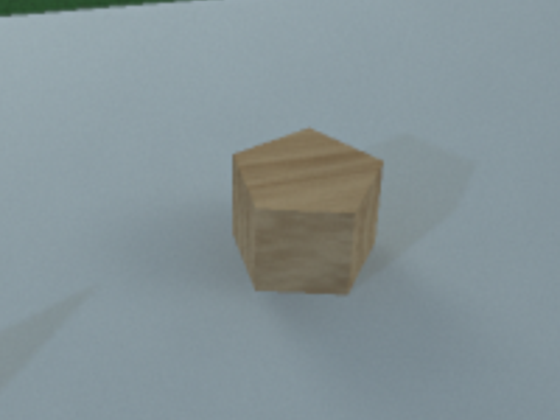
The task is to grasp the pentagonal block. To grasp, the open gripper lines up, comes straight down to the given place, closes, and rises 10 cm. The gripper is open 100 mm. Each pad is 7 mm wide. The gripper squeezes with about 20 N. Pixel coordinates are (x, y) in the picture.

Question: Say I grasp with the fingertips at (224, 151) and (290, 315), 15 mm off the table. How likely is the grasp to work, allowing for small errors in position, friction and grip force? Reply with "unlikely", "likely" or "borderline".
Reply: likely
